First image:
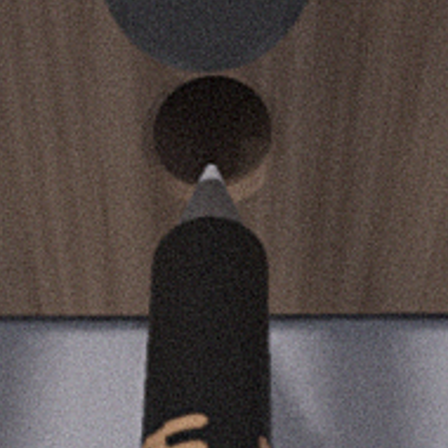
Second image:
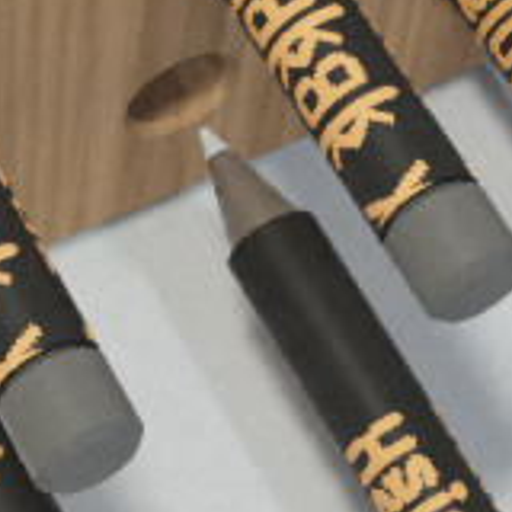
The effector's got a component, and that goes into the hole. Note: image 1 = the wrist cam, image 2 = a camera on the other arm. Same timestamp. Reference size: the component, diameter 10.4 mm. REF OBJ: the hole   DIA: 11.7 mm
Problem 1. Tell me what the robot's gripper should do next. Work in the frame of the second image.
It's lined up and straight, so guide it straight in.
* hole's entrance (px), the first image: [212, 141]
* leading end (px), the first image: [211, 169]
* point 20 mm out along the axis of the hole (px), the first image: [209, 272]
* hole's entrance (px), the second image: [181, 95]
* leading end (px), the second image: [202, 130]
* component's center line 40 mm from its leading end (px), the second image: [399, 448]
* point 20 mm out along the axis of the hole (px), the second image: [274, 245]
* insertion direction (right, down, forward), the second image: [-0.44, -0.70, 0.56]
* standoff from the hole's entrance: 4.8 mm
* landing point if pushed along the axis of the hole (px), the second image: [181, 94]
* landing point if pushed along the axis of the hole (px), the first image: [212, 140]
